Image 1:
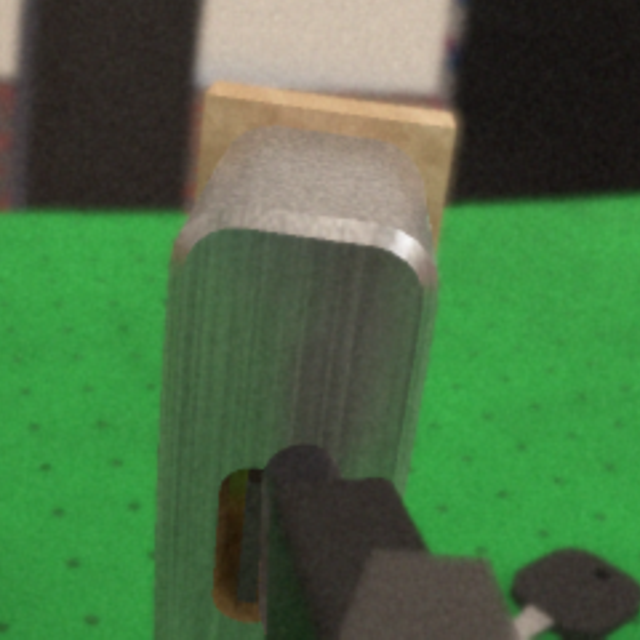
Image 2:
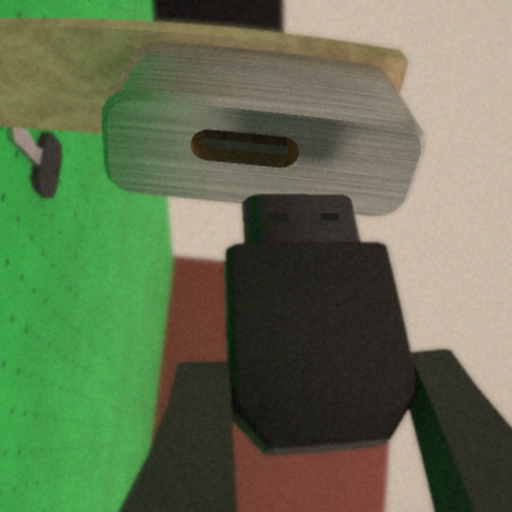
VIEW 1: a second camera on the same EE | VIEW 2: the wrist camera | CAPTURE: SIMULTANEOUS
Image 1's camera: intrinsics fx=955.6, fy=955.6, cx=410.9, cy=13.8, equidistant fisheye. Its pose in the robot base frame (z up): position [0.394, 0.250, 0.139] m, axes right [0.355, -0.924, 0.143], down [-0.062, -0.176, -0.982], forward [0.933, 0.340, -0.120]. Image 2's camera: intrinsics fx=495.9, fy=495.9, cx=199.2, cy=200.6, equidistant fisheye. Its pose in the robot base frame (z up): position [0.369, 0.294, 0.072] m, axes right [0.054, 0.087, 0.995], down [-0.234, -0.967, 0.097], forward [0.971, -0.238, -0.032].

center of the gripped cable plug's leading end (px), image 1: [297, 543]
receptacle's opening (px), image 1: [250, 550]
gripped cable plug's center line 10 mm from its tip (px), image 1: [322, 616]
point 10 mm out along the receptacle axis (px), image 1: [238, 618]
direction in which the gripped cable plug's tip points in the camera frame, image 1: [-0.28, -0.06, 0.96]
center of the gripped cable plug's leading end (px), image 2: [297, 204]
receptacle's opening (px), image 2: [245, 148]
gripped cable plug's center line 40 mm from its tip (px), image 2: [326, 437]
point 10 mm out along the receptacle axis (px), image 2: [244, 179]
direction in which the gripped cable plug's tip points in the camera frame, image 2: [0.00, -0.77, 0.63]
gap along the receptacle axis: 10 mm
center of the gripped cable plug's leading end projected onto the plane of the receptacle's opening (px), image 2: [293, 173]
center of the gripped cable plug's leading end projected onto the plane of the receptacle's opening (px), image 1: [304, 477]
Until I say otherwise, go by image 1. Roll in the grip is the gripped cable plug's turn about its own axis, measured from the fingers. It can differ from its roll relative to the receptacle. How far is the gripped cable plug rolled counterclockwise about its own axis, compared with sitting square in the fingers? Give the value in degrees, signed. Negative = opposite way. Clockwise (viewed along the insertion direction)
0
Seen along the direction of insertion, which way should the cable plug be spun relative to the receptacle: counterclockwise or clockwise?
It should be spun clockwise.
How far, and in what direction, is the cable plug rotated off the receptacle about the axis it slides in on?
3 degrees counterclockwise
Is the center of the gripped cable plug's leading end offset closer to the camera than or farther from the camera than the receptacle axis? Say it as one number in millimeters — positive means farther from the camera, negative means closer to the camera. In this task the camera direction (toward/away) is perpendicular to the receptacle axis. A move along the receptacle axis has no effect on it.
-10
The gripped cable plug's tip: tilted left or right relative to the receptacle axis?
left
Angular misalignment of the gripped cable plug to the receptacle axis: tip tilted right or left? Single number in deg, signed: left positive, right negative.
13
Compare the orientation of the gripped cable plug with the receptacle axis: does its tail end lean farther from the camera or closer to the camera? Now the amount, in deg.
closer, 6°
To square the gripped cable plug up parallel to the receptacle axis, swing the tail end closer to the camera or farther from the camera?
farther
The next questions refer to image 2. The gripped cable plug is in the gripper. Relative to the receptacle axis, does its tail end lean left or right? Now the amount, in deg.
right, 3°
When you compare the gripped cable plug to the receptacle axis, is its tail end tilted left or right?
right
